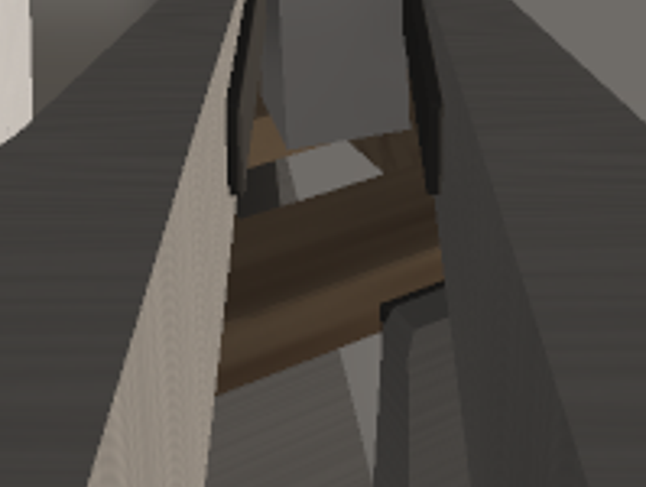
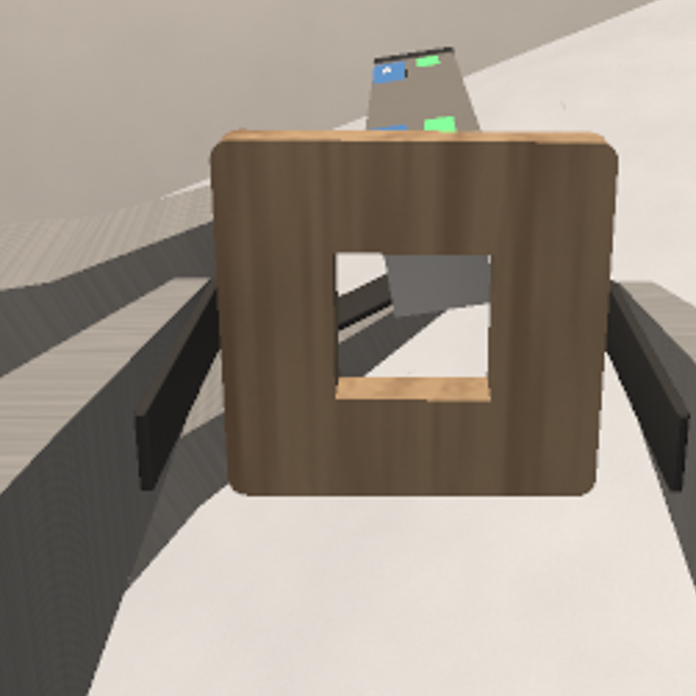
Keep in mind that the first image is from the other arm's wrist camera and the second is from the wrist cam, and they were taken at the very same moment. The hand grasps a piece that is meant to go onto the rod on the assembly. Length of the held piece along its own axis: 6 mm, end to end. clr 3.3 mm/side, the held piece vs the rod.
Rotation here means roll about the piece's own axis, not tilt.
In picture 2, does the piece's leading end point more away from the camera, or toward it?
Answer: Away

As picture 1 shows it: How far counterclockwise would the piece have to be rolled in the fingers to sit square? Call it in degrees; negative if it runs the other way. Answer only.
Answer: 0
